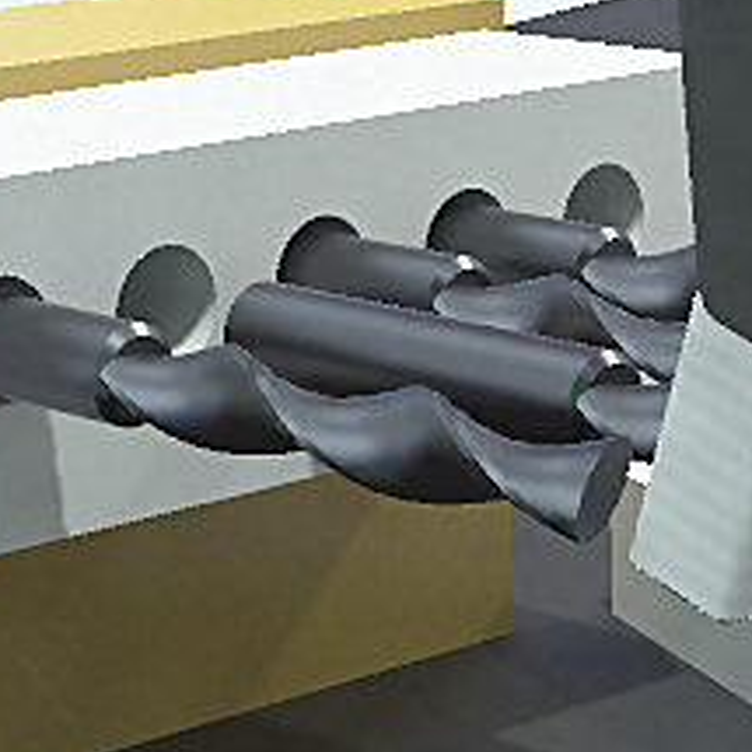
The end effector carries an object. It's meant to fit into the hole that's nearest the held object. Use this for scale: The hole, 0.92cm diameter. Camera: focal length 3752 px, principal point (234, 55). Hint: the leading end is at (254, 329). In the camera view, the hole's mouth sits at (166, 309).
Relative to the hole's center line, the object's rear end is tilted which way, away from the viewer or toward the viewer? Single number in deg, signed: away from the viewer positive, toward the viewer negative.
0
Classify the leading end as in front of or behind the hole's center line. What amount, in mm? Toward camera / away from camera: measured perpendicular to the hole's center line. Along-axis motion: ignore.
0.0 mm
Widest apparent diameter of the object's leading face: 81 px
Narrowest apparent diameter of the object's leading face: 59 px
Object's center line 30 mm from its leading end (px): (579, 400)
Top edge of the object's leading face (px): (263, 289)
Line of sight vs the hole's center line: 42°
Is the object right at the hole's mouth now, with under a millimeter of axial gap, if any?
No
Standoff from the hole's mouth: 9.1 mm
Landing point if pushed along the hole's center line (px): (166, 310)
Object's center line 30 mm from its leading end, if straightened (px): (580, 400)
